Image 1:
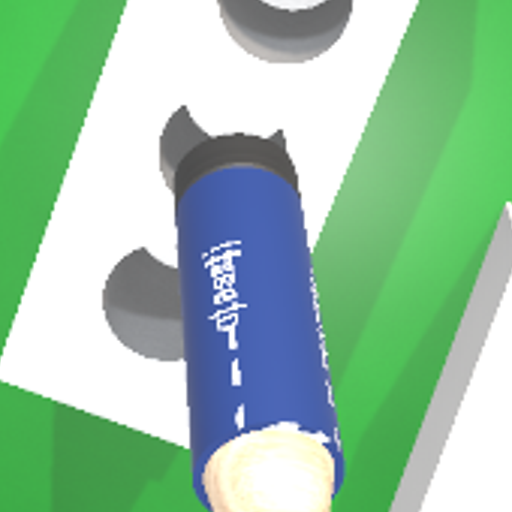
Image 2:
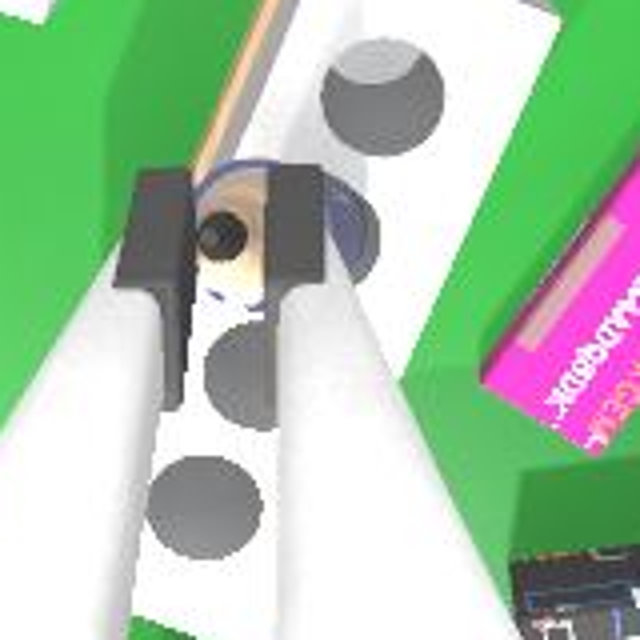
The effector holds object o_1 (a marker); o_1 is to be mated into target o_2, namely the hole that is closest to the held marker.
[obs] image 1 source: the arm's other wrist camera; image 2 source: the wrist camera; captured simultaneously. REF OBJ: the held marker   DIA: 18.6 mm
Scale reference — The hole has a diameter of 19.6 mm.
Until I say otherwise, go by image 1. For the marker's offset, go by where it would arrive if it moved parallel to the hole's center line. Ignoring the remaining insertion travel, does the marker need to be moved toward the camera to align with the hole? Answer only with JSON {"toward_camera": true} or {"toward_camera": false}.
{"toward_camera": true}

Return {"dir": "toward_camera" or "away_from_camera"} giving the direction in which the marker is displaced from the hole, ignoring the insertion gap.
{"dir": "away_from_camera"}

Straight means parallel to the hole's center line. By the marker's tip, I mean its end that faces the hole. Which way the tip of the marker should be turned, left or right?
It should be turned to the right.

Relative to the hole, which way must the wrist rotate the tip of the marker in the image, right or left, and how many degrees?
Right, 11 degrees

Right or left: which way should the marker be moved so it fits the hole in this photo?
left

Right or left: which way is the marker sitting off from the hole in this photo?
right

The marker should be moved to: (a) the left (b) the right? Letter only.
a

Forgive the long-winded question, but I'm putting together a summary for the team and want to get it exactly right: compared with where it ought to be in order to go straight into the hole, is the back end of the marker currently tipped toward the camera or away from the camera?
Away

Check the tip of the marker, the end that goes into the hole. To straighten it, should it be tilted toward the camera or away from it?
Away from it
